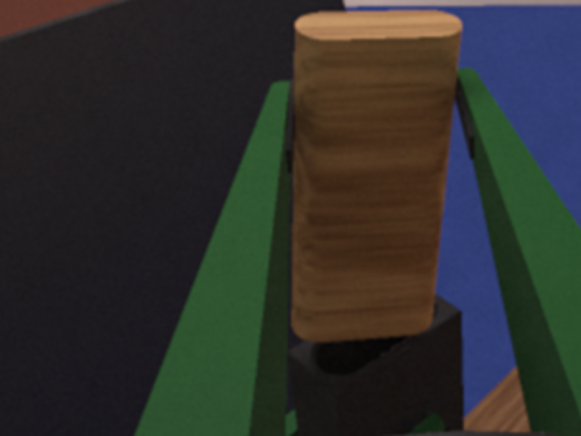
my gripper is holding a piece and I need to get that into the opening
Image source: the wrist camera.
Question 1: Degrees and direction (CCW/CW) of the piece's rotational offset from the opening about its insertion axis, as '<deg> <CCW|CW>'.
30.6 CW
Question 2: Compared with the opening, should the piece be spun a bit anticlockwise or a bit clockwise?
anticlockwise
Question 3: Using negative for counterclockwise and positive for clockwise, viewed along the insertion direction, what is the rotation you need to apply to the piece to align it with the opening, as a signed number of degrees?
-30.6°
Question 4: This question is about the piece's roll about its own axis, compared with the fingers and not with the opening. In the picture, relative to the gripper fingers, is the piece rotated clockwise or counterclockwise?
It's rotated counterclockwise.
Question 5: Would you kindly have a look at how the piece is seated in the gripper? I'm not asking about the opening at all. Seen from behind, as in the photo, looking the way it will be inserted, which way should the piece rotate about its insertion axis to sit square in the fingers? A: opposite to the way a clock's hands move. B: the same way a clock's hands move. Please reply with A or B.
B
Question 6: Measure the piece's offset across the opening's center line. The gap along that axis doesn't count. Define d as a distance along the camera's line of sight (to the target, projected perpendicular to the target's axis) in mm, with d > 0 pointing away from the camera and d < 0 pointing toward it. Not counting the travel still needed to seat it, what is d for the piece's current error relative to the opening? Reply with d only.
-4.1
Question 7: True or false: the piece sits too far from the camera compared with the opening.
False
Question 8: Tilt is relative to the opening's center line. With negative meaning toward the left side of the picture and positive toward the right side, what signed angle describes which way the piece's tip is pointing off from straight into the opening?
-6.2°
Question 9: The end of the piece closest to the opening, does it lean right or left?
It leans left.
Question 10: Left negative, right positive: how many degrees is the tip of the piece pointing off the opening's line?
-6.2°
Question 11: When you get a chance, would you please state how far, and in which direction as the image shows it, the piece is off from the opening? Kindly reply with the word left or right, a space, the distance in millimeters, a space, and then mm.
left 2.7 mm
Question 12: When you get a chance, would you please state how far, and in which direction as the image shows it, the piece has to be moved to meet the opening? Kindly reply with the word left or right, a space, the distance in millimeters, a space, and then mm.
right 2.7 mm
